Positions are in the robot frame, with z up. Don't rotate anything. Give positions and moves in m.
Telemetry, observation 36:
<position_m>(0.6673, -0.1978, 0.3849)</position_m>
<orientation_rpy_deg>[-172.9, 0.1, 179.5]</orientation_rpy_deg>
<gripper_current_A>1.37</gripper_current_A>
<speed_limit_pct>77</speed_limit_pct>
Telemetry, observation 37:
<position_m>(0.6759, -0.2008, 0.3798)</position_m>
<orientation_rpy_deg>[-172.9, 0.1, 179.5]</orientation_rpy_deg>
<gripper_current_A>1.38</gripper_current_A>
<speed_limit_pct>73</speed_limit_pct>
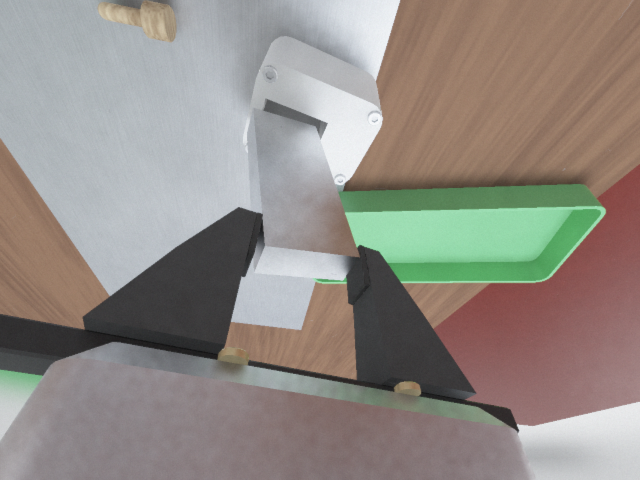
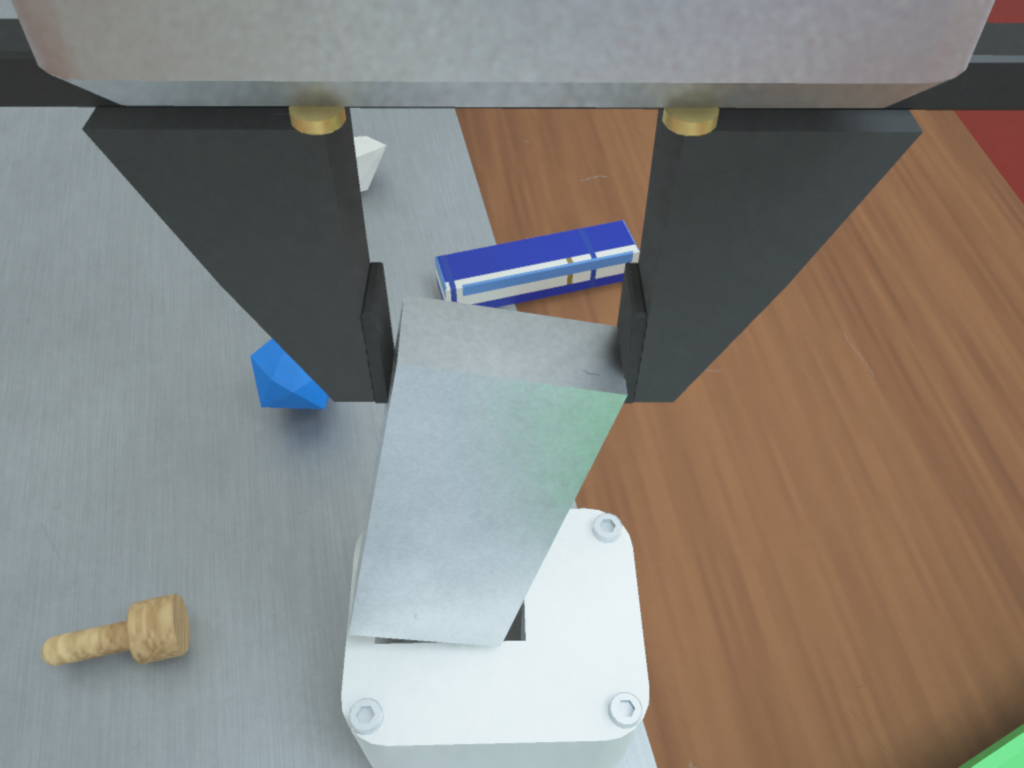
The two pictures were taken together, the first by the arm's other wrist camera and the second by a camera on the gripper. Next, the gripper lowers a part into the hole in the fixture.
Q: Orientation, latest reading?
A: [-172.9, 0.1, 179.5]
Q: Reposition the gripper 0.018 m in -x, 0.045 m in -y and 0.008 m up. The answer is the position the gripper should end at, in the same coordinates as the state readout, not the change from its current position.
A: (0.6579, -0.2458, 0.3878)
